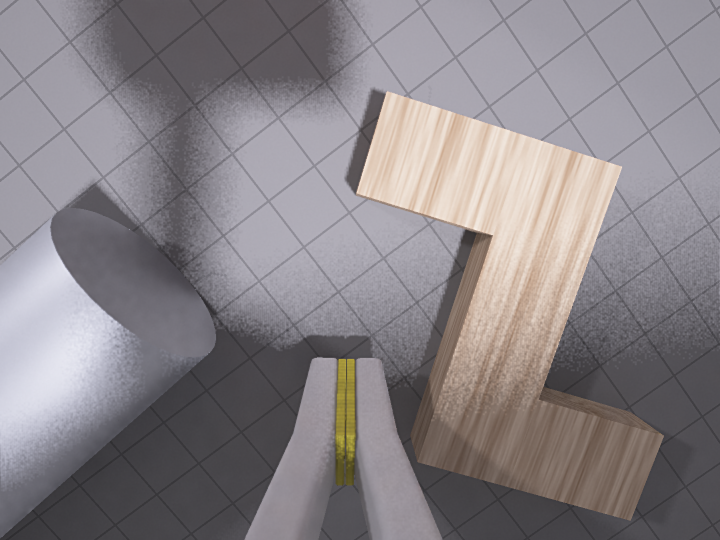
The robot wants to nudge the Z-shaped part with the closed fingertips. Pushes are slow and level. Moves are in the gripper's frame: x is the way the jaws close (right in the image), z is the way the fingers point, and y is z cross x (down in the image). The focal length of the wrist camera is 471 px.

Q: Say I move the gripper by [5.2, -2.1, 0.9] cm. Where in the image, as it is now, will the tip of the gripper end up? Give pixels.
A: [565, 292]

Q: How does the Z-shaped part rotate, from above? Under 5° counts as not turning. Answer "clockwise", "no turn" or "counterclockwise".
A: counterclockwise
